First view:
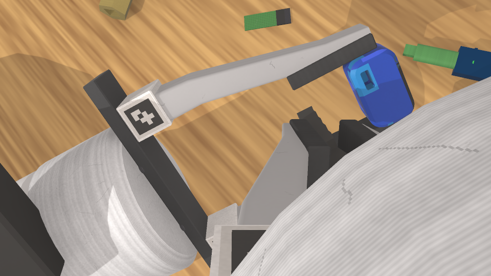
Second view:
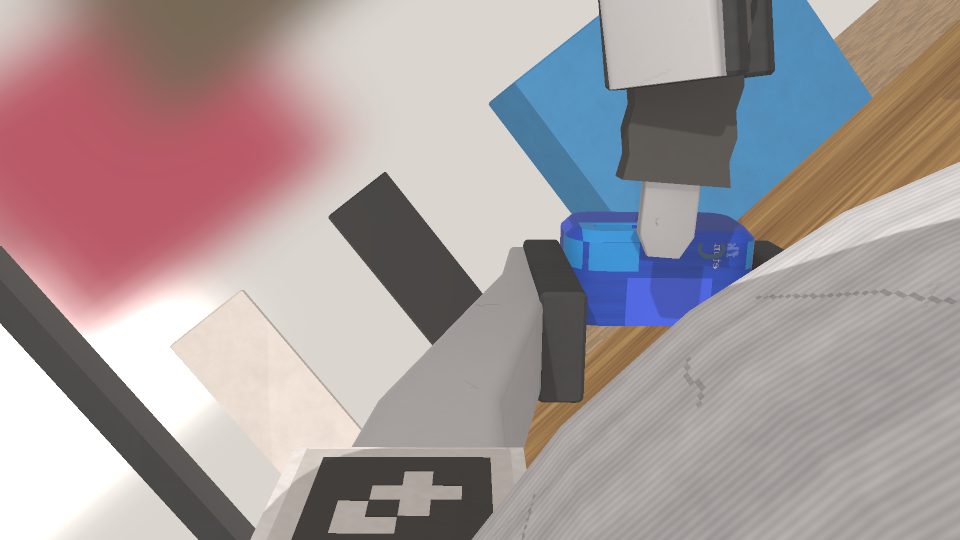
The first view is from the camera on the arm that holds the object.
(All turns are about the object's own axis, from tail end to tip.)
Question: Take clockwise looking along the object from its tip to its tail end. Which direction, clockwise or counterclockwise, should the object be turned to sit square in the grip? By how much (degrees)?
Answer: Counterclockwise, 28°
